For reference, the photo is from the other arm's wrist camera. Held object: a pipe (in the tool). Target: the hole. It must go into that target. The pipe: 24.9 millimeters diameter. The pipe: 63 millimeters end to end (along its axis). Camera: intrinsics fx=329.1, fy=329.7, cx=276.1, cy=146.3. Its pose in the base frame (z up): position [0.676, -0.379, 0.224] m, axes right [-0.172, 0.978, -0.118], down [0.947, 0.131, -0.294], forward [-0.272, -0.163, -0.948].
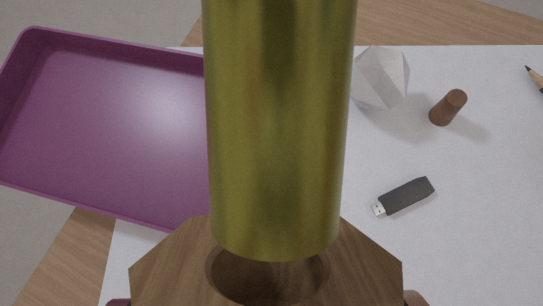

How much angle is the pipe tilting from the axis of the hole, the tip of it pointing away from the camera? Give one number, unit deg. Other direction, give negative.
0.0

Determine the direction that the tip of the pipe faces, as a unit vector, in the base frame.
[0.83, 0.06, -0.56]

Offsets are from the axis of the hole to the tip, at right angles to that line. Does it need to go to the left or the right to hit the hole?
left

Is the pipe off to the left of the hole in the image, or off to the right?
It's off to the right.

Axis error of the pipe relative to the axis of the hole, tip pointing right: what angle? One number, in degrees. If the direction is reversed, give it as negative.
0.0

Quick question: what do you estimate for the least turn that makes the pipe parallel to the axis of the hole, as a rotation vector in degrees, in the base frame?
[0, 0, 0]

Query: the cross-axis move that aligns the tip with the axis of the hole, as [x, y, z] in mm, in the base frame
[-3.5, -2.6, -5.5]

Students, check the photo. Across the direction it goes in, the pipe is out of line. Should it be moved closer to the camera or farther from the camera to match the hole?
Farther

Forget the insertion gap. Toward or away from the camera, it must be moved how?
Away from the camera

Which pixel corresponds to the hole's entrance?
[268, 261]

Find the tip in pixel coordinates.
[274, 222]

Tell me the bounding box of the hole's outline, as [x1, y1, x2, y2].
[210, 231, 324, 303]

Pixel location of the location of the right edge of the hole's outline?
[324, 262]

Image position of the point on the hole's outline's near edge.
[266, 303]

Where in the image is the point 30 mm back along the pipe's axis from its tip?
[278, 66]

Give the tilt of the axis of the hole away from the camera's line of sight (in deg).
53.8°

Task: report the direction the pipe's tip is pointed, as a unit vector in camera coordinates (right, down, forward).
[-0.02, 0.96, 0.29]

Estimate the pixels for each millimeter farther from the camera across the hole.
2.7

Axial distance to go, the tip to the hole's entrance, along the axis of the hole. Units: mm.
14.0 mm

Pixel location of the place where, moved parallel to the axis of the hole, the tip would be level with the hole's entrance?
[273, 282]
